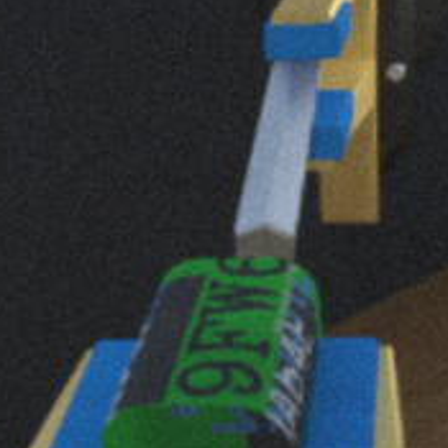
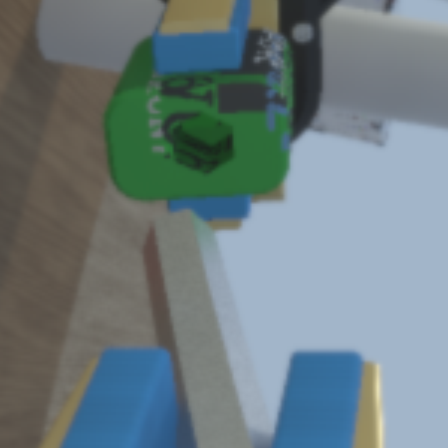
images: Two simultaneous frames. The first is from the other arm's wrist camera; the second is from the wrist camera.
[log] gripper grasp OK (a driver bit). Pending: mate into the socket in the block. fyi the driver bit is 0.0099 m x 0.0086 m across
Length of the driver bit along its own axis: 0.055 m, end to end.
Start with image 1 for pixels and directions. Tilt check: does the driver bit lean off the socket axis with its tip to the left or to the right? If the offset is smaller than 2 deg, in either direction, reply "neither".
Right

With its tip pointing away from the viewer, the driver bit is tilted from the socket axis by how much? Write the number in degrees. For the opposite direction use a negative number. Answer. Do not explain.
11

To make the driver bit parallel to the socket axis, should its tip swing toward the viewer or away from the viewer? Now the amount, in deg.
11 deg toward

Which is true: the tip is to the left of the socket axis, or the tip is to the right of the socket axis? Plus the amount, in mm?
2 mm left

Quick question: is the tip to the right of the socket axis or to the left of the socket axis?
Left

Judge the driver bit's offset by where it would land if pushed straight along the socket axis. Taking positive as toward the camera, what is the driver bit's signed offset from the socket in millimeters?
-2 mm

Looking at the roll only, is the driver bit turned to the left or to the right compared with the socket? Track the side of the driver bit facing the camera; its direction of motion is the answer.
Left
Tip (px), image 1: [263, 248]
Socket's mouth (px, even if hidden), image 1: [248, 347]
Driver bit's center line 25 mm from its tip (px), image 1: [280, 153]
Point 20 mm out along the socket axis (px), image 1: [269, 267]
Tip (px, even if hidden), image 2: [177, 239]
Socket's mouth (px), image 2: [203, 143]
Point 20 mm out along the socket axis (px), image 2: [190, 200]
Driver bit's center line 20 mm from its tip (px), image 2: [195, 315]
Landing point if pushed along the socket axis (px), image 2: [196, 155]
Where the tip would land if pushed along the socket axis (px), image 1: [233, 355]

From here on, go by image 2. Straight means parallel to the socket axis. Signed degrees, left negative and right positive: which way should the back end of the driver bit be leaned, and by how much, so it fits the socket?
-11°

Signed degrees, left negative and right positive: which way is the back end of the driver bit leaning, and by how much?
+11°
